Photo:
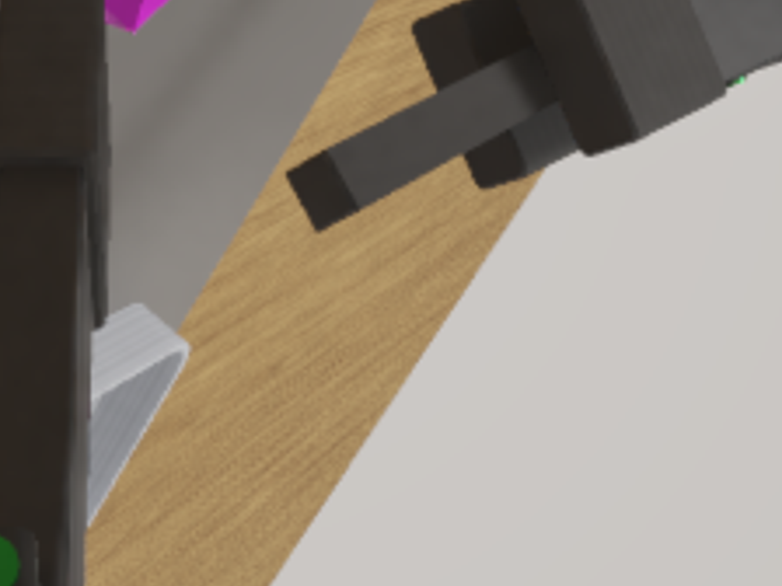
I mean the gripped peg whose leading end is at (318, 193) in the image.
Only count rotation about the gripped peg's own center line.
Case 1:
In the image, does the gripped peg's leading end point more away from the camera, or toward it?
Toward

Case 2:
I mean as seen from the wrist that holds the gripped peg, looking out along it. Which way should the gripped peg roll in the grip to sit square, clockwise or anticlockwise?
Anticlockwise
